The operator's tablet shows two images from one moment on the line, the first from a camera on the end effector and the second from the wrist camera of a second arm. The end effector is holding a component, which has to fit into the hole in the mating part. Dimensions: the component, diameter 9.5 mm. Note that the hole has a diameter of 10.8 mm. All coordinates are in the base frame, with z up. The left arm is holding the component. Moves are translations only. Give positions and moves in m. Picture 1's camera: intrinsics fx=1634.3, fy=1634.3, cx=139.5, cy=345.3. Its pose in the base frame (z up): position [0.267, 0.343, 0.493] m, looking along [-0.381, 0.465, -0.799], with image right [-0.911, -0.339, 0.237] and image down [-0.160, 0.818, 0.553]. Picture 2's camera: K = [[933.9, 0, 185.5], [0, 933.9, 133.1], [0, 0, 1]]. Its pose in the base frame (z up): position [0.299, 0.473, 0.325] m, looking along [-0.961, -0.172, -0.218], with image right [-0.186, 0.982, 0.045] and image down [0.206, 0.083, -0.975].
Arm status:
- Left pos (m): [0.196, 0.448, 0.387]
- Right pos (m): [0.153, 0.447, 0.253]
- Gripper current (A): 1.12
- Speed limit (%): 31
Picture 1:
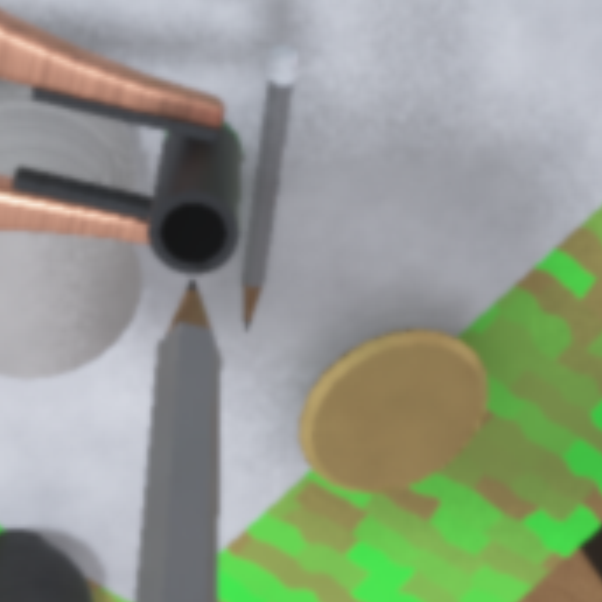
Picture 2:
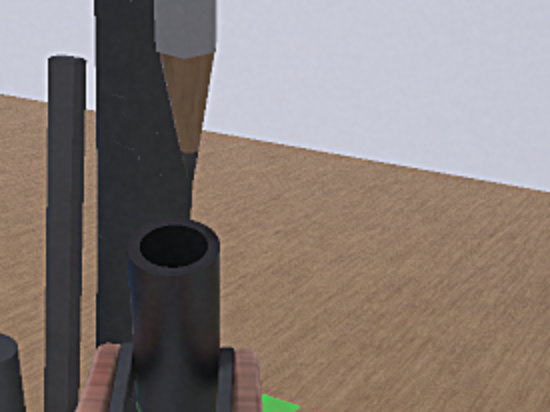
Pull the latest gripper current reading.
1.12 A
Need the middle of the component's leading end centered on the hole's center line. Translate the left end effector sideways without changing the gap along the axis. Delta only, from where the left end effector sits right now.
[0.001, -0.003, 0.000]
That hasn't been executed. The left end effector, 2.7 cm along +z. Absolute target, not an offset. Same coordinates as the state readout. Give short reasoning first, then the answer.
Now at [0.196, 0.448, 0.387]
Move by [0.000, 0.000, 0.027]
x: 0.196 + 0.000 = 0.196
y: 0.448 + 0.000 = 0.448
z: 0.387 + 0.027 = 0.414
Answer: [0.196, 0.448, 0.414]
